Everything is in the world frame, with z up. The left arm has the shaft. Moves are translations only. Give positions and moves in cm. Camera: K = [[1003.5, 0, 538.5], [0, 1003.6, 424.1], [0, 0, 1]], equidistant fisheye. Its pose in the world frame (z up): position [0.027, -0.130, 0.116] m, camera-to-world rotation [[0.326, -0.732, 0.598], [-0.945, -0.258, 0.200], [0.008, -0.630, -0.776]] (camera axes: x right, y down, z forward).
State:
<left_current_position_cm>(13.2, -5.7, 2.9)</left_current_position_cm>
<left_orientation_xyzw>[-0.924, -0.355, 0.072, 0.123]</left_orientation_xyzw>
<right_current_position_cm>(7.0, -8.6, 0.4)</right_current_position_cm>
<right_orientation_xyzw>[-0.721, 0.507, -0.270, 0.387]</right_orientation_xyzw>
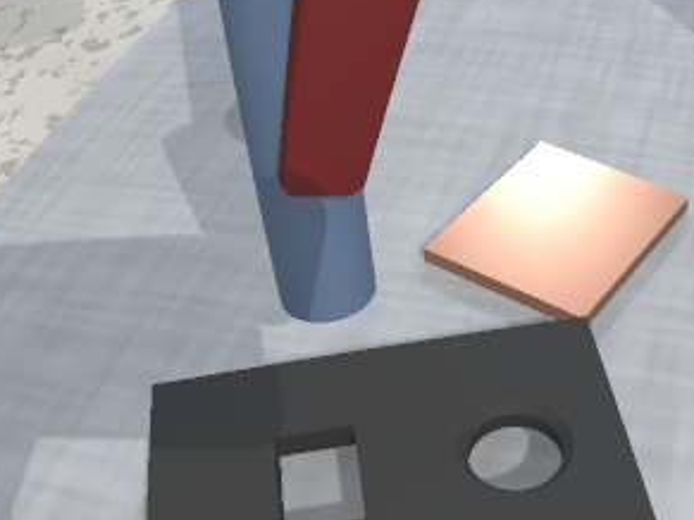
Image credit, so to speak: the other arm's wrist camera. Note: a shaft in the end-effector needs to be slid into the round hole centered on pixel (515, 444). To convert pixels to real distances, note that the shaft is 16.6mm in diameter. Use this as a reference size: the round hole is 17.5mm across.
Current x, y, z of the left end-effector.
(13.2, -5.7, 2.9)

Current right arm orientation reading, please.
[-0.721, 0.507, -0.270, 0.387]

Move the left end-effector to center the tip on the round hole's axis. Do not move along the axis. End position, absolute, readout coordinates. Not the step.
(13.2, -9.0, 2.9)
